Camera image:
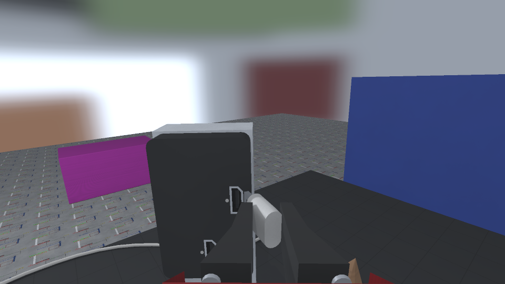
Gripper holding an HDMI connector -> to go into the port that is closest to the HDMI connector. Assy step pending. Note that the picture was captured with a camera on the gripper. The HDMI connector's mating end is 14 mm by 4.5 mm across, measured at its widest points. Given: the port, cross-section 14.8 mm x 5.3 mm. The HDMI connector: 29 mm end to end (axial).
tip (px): (247, 202)
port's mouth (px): (236, 200)
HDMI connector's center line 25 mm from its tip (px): (268, 225)
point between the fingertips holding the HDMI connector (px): (266, 216)
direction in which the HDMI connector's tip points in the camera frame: [-0.42, -0.22, 0.88]
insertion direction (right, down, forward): [0.00, -0.26, 0.97]
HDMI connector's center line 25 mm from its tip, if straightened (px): (246, 228)
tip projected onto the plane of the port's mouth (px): (247, 200)

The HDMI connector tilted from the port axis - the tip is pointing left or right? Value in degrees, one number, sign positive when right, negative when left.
-25

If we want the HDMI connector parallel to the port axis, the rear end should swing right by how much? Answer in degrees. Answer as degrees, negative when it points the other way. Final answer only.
-25

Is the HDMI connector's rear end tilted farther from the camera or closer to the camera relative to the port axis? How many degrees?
closer, 4 deg

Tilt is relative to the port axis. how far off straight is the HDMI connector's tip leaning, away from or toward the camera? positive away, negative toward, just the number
+4°
